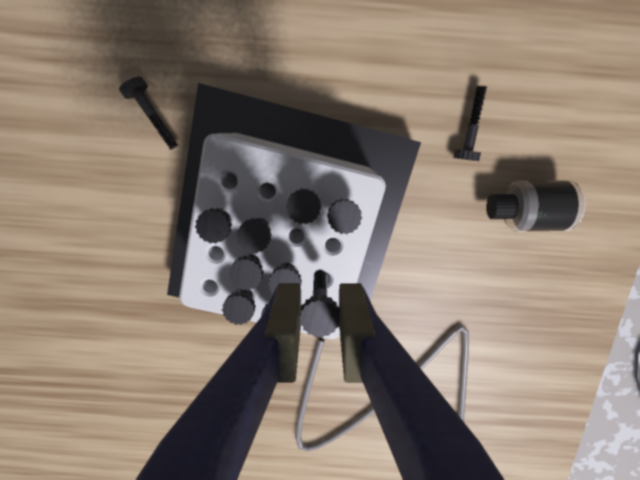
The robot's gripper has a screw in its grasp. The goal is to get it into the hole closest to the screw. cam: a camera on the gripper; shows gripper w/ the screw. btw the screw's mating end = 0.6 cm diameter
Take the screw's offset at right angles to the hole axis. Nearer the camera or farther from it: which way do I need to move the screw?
Farther from it.

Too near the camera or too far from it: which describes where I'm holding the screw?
Too near the camera.

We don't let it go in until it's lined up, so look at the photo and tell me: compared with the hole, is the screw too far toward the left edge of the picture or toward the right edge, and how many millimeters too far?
Toward the left edge, 1.7 mm

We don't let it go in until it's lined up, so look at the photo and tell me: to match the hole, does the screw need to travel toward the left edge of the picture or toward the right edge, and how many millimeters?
Toward the right edge, 1.7 mm
